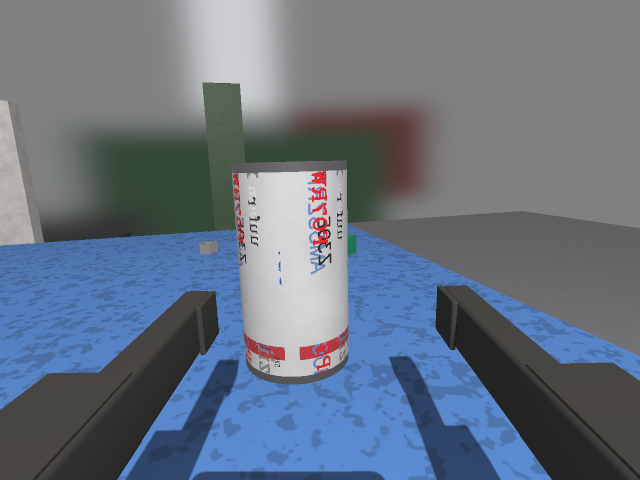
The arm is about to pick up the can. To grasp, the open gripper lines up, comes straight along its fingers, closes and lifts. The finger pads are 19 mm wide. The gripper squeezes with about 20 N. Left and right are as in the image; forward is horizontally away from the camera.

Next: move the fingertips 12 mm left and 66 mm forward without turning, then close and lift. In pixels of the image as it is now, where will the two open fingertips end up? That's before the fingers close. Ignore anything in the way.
[228, 268] and [380, 264]

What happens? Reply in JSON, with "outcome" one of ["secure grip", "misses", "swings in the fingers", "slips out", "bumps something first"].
{"outcome": "secure grip"}
